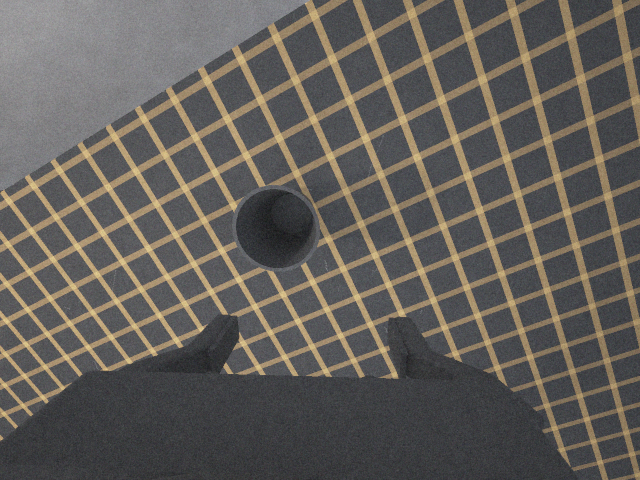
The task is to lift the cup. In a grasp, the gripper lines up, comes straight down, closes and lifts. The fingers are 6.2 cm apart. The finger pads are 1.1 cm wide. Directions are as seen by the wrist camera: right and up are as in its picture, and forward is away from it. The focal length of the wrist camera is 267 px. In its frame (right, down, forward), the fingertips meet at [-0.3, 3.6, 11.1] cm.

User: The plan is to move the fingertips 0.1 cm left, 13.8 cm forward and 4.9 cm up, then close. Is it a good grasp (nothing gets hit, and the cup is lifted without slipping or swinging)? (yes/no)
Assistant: yes
